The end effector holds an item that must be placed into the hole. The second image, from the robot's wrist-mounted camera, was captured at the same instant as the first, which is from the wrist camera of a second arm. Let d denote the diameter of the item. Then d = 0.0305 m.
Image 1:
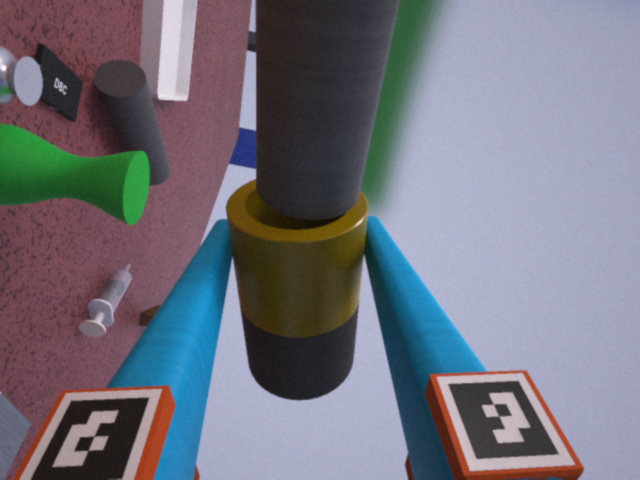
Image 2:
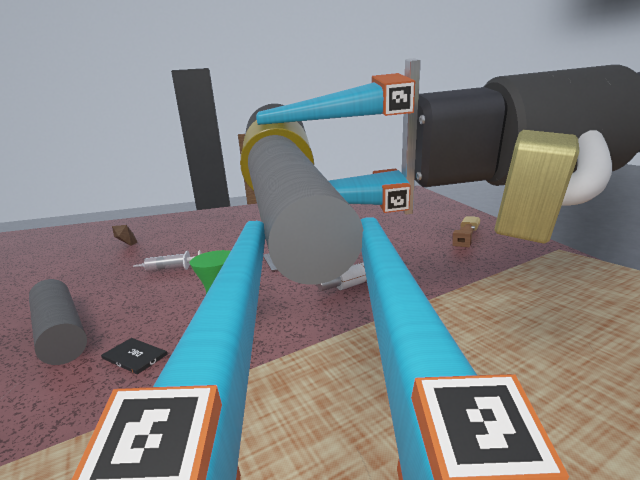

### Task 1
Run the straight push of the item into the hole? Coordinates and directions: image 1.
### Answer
Not yet. Swing the item's tail end 5° left and 7° farther from the camera, pivoting on its leading end. Move the item 3.2 mm left and 1.0 mm closer to the camera. Then push it straight in.
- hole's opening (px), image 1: (297,201)
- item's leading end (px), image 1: (307,187)
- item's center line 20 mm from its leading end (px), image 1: (314,124)
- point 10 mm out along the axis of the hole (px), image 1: (296,170)
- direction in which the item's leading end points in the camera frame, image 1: [-0.11, 0.75, 0.66]
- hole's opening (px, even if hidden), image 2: (277,165)
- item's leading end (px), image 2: (275,162)
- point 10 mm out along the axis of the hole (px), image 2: (278,171)
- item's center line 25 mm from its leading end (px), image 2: (281,174)
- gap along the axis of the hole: 4.0 mm
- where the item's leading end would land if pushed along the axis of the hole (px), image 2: (275,160)
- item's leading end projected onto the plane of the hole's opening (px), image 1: (308,199)

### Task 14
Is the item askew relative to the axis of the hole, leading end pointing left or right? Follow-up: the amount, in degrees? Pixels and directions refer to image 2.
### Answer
6° left

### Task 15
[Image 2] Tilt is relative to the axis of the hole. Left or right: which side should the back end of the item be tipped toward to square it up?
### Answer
Left
